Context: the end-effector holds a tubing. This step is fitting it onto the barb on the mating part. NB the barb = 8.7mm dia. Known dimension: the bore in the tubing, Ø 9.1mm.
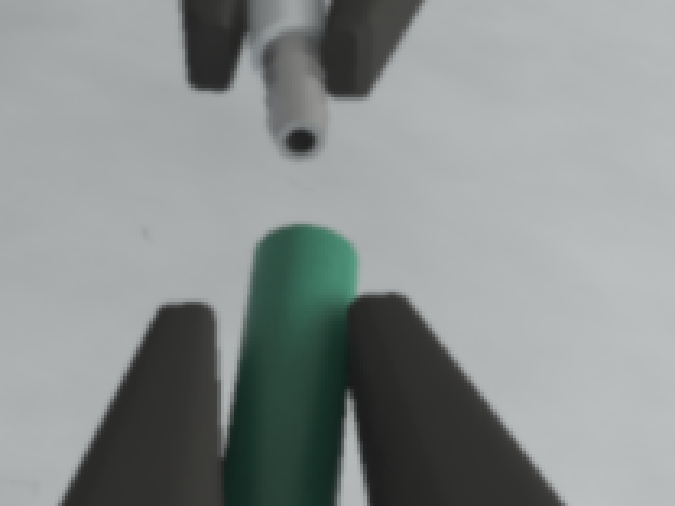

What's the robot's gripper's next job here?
Swing the tubing's back end 9 deg right and 6 deg to the near side, pivoting on its leading end. Move the tubing 0.9 mm right and 3.6 mm to the far side. Then push it straight on.
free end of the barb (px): [300, 141]
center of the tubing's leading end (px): [306, 259]
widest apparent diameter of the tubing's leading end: 106 px
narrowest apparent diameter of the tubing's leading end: 71 px
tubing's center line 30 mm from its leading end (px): [282, 465]
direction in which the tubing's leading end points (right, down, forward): [0.13, -0.75, 0.65]
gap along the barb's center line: 28.3 mm
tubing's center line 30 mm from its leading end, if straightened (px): [326, 446]
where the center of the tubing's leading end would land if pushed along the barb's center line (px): [291, 120]
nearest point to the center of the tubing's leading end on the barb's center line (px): [315, 280]
